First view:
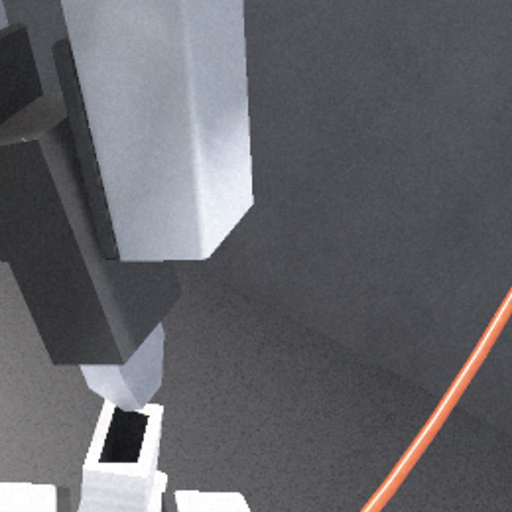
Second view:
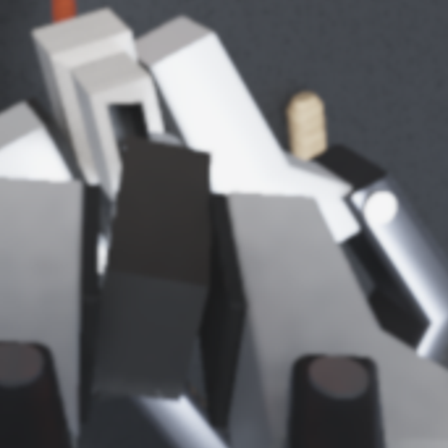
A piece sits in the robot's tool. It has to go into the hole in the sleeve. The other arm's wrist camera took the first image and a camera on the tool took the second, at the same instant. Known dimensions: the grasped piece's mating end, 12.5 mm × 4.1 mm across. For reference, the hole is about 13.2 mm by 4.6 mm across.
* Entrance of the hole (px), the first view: (125, 435)
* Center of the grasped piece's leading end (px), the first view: (144, 396)
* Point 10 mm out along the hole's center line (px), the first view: (131, 364)
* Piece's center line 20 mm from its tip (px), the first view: (86, 243)
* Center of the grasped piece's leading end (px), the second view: (162, 154)
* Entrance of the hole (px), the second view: (134, 145)
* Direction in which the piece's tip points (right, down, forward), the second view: [0.01, -0.53, 0.85]
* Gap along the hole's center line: 6 mm
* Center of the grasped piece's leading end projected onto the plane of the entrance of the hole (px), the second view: (148, 137)
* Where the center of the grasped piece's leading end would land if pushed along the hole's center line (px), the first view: (141, 435)
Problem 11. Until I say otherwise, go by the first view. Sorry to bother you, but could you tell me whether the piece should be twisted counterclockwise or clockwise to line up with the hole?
Counterclockwise
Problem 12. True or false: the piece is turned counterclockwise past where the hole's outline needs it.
False
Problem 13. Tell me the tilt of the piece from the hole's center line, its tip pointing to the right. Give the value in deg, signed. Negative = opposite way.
23
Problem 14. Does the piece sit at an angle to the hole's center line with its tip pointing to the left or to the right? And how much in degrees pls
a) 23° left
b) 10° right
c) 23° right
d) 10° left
c
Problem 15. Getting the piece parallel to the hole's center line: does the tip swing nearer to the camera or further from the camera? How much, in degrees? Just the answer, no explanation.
Nearer, 1°
